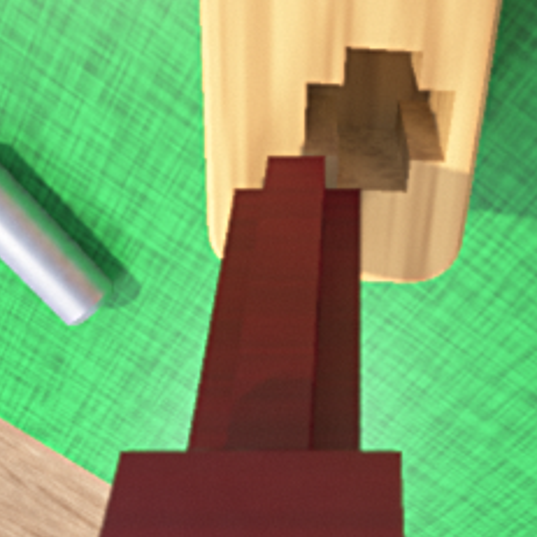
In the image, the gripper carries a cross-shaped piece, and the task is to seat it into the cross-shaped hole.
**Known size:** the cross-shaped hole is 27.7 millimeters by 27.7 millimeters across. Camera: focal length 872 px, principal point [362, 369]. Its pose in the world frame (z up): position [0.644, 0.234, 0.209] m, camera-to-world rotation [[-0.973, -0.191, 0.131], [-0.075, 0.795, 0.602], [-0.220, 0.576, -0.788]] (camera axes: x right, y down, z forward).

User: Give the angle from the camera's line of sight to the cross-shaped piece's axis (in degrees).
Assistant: 35°
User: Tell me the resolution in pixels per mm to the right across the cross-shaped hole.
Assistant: 5.3
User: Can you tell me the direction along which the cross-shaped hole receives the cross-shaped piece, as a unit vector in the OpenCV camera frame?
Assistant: [-0.04, -0.61, 0.79]
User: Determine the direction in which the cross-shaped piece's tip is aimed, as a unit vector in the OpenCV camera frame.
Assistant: [0.00, -0.71, 0.71]
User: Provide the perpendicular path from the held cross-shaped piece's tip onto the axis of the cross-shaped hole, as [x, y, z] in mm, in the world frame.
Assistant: [-13.7, -16.6, -3.7]
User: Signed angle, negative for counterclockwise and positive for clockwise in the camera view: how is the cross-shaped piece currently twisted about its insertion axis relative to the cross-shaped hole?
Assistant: -4°
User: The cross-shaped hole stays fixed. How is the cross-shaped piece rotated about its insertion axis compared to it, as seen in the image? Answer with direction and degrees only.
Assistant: counterclockwise 4 degrees
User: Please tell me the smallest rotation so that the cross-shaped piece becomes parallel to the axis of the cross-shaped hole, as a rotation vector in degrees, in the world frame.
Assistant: [8, -2, 2]
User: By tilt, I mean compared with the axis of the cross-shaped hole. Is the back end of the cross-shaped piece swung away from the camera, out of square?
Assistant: Yes
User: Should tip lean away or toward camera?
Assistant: away
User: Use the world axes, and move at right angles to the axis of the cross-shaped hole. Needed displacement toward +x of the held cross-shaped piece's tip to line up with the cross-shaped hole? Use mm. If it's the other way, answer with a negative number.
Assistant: -13.7
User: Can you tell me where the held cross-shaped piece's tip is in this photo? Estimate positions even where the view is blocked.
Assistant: [299, 211]
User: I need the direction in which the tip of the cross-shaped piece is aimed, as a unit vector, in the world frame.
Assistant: [0.23, -0.14, -0.96]
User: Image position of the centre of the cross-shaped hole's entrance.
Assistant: [377, 123]
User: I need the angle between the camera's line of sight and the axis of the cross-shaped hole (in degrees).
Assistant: 22°
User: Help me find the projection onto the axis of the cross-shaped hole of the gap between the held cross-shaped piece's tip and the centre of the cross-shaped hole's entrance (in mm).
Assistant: 5.0 mm
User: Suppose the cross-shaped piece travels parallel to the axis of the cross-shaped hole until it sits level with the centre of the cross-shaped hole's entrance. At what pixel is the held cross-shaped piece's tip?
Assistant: [299, 199]
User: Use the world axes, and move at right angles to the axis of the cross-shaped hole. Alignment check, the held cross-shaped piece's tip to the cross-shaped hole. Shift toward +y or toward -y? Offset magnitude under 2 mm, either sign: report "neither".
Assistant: -y
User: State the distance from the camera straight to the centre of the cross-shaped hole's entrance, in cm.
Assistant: 17.2 cm
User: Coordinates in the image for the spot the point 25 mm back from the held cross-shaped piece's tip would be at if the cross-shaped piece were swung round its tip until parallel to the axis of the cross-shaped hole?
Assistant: [297, 277]
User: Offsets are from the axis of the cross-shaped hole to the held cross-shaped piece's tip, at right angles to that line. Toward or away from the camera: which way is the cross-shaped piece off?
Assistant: Away from the camera
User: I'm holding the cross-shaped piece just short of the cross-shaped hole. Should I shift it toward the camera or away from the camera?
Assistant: I should shift it toward the camera.
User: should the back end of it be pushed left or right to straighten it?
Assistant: right
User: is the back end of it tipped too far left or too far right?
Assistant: left
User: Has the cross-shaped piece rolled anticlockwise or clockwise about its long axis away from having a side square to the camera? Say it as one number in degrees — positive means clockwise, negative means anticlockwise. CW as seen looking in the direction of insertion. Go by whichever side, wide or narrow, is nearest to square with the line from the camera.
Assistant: -7
